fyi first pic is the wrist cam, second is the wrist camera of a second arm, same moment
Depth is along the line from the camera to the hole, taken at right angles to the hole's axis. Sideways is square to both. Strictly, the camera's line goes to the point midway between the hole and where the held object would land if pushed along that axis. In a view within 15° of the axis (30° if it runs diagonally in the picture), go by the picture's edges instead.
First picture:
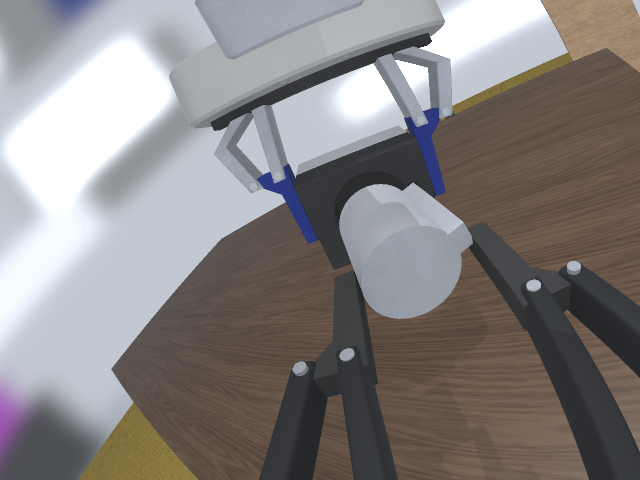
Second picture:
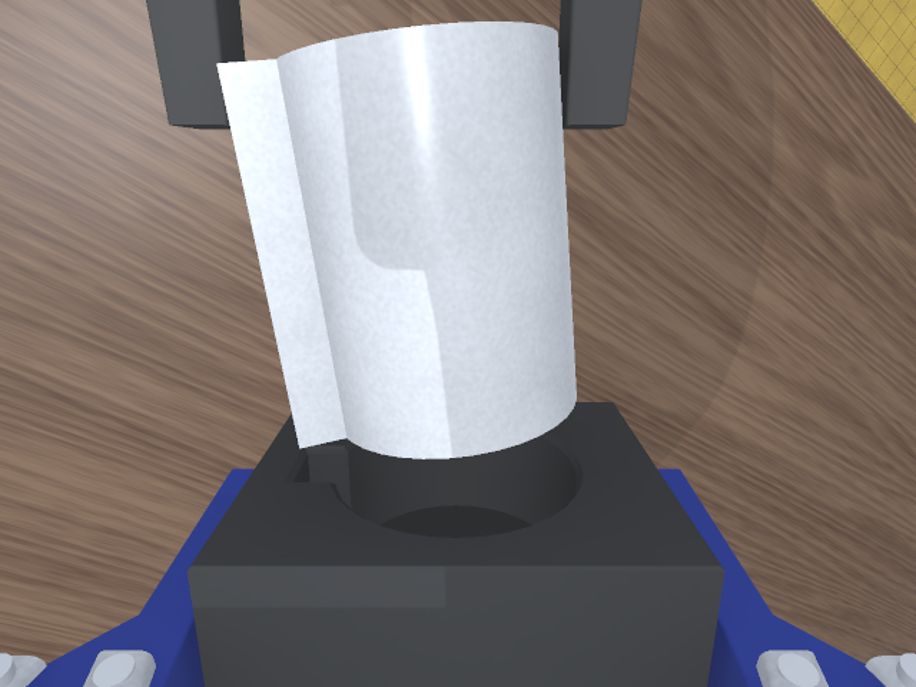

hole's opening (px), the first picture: (373, 209)
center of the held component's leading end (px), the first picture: (378, 222)
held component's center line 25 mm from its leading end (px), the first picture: (392, 242)
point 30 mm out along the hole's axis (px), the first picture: (383, 235)
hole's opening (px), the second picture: (456, 463)
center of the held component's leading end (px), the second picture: (456, 399)
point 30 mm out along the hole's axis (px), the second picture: (456, 293)
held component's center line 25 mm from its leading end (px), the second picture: (439, 255)
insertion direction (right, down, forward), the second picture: [0.00, 0.96, 0.29]
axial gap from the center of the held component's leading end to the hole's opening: 10.8 mm
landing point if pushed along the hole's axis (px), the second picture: (456, 456)
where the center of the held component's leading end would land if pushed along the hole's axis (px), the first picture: (374, 213)

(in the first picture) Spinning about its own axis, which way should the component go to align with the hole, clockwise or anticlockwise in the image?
It should go clockwise.

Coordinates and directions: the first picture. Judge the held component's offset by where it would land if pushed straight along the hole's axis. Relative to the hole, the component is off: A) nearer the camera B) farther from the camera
B

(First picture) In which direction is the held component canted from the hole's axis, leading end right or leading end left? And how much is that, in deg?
left, 6°

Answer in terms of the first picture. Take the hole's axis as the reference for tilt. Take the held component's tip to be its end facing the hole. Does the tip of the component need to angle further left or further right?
Further right

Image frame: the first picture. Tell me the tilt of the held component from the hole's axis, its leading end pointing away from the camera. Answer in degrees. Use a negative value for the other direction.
1

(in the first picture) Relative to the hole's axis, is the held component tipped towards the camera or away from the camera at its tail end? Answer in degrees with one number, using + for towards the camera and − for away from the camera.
1
